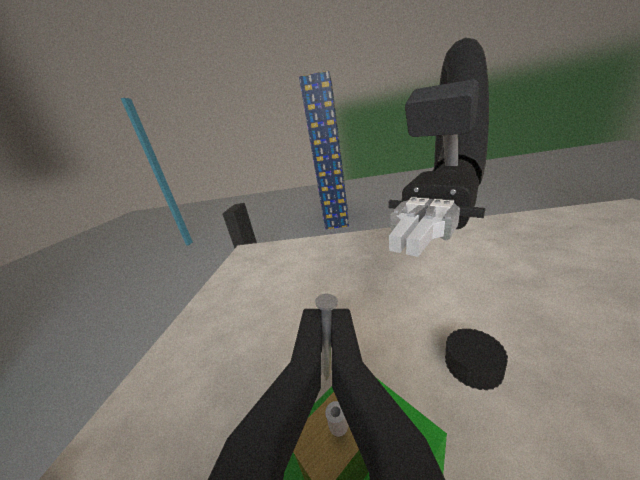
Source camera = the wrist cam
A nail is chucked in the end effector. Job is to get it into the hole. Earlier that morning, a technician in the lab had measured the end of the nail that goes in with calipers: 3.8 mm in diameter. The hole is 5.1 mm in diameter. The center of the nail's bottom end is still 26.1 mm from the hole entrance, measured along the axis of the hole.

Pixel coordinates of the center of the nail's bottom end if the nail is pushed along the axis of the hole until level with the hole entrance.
(334,415)
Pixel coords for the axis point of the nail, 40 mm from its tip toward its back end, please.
(326,308)
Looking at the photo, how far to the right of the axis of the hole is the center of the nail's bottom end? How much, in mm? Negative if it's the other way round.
-0.7
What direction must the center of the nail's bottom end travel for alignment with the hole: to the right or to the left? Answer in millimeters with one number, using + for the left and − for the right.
-0.7
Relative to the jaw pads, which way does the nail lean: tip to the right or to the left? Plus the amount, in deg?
0 deg
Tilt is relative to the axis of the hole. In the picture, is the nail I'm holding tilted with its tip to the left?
Yes
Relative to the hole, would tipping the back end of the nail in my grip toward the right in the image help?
No
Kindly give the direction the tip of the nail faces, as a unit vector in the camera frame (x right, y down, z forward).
[0.00, 0.91, 0.42]
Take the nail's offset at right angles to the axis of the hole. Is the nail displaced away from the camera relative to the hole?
No
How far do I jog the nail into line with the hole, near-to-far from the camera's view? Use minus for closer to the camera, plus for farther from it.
+1.4 mm
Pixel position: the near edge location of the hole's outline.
(336,417)
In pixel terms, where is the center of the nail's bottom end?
(326,380)
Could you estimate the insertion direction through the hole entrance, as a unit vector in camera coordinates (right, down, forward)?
[0.16, 0.90, 0.42]
